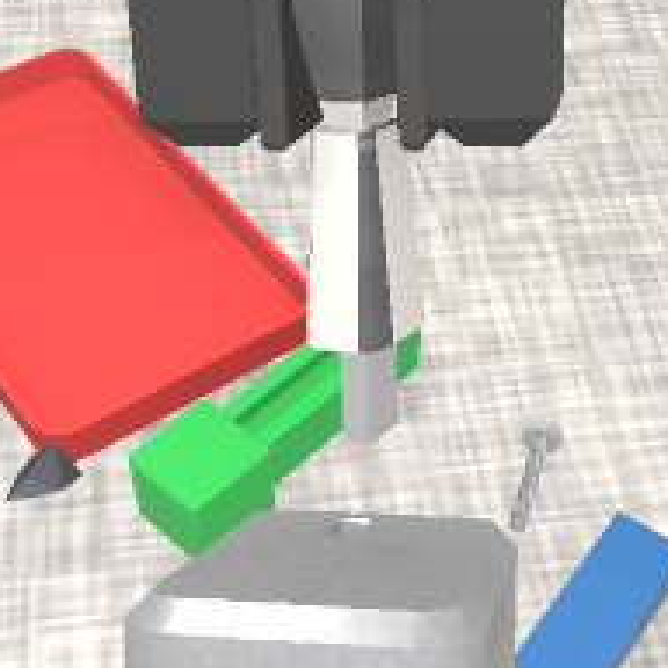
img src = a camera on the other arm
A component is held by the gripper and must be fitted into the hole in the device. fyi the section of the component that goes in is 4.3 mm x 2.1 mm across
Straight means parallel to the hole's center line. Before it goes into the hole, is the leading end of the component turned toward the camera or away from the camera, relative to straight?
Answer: away
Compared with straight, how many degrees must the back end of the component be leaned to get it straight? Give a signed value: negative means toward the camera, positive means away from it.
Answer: +14°
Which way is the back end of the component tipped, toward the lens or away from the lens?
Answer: Toward the lens
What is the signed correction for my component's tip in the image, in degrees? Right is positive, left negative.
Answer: -3°
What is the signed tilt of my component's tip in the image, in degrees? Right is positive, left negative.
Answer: 3°
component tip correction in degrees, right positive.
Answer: -3
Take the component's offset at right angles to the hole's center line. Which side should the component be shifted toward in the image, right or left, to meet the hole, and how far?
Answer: Left, 1 mm
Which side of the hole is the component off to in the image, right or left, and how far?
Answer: Right, 1 mm
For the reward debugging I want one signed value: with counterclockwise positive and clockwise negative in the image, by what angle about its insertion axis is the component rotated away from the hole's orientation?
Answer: -18°
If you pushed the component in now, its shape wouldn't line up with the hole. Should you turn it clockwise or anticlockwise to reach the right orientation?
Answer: Turn it anticlockwise.
